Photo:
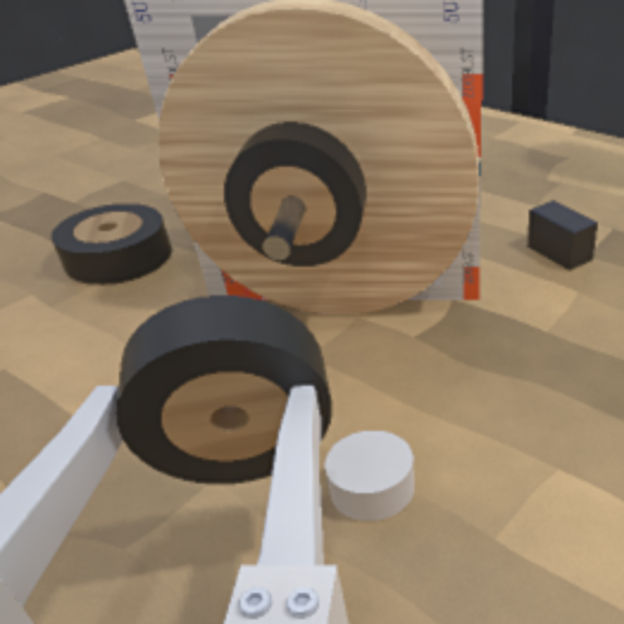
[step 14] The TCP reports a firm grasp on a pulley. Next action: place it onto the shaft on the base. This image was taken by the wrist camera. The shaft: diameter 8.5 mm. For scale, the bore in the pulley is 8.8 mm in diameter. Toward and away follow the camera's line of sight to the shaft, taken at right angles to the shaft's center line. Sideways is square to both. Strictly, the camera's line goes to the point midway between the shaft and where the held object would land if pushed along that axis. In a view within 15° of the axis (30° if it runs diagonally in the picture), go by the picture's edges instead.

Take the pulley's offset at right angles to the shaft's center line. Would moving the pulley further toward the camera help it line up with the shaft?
No
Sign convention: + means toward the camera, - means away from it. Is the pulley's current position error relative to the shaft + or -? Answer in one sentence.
The error is +.
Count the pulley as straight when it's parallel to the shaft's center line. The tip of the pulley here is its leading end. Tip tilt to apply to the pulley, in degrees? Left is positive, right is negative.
-16°
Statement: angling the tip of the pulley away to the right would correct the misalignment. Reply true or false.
true
